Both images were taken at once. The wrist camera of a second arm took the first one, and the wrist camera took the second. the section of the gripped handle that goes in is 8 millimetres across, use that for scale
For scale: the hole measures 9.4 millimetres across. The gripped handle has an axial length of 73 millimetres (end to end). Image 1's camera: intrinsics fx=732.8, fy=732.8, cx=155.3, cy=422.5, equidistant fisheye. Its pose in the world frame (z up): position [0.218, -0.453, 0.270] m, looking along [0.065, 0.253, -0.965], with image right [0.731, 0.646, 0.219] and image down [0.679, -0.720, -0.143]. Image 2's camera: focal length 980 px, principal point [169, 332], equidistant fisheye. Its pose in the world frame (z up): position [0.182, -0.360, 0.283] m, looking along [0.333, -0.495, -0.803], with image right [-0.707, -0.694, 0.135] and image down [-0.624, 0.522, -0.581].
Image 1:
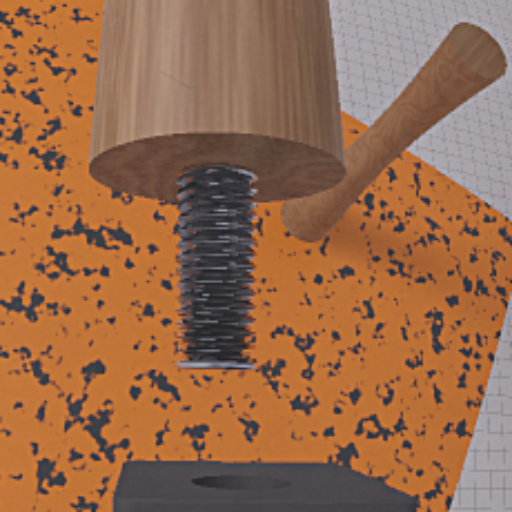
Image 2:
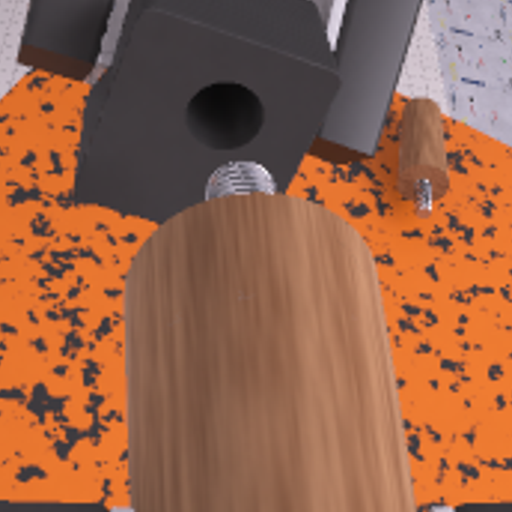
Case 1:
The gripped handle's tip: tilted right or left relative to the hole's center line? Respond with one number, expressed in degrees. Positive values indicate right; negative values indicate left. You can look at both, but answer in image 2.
0
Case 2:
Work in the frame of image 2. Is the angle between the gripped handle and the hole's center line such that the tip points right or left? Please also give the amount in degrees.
0 degrees
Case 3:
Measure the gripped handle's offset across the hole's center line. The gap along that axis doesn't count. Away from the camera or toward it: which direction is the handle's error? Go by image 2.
Away from the camera.
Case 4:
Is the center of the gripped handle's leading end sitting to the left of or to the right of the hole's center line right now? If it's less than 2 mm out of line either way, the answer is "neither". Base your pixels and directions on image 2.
neither
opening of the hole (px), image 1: [240, 482]
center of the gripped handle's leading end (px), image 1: [215, 369]
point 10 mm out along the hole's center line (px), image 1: [243, 374]
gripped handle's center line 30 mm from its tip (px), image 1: [217, 74]
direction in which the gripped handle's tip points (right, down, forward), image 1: [-0.02, 1.00, 0.06]
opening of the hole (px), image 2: [224, 116]
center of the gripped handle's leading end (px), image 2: [240, 188]
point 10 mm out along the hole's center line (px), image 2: [229, 161]
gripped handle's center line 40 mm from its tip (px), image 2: [268, 463]
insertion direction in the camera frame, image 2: [0.00, -0.67, 0.74]
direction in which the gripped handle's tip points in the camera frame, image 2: [0.00, -0.67, 0.74]
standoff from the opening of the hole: 10.4 mm
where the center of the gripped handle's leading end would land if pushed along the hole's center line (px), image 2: [234, 140]
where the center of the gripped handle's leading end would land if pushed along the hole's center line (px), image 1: [212, 478]
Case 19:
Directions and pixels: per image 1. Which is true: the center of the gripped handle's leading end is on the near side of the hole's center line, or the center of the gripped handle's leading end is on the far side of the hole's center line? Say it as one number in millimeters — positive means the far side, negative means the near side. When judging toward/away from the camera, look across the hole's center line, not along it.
2.4
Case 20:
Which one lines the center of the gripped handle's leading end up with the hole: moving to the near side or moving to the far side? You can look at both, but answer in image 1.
near side
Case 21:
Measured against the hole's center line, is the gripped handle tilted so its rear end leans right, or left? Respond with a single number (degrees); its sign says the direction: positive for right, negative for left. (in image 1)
0
